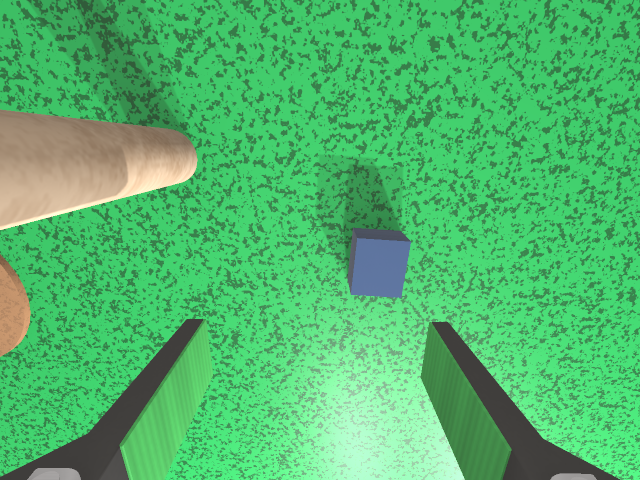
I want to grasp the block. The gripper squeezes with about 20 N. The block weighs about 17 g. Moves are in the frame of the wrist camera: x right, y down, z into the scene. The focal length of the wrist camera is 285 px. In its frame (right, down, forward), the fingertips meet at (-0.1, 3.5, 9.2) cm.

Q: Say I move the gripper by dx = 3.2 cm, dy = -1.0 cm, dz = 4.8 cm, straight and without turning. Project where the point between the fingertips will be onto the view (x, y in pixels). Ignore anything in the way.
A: (384, 290)

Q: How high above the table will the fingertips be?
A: 3.5 cm

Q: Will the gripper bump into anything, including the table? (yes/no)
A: no
